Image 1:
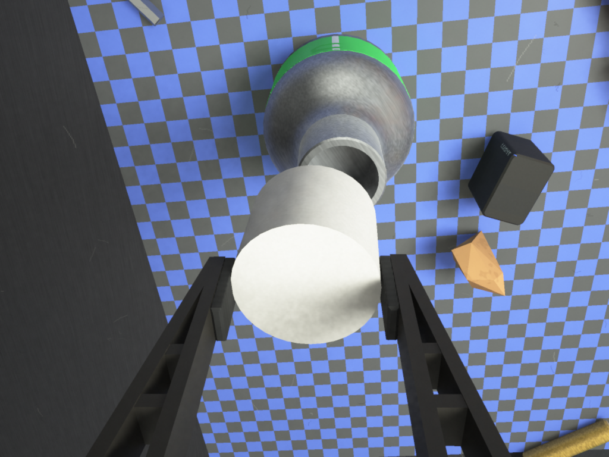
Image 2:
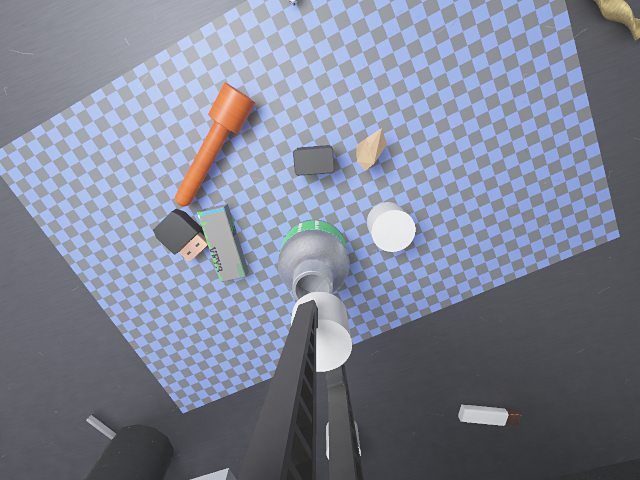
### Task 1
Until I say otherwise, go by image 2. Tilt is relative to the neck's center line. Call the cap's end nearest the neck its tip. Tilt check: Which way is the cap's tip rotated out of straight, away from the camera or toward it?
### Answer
The tip is rotated 2° toward the camera.
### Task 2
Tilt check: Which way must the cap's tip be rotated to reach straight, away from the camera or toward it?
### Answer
The tip must be rotated 2° away from the camera.
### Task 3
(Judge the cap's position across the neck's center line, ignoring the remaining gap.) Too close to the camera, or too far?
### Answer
Too far.
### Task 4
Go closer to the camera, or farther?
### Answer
Closer.
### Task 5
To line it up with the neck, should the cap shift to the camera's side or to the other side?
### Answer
the camera's side
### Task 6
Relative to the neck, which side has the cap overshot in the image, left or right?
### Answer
Right
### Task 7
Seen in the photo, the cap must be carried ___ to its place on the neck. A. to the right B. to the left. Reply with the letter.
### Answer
B
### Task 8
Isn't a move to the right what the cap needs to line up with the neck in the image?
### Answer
No
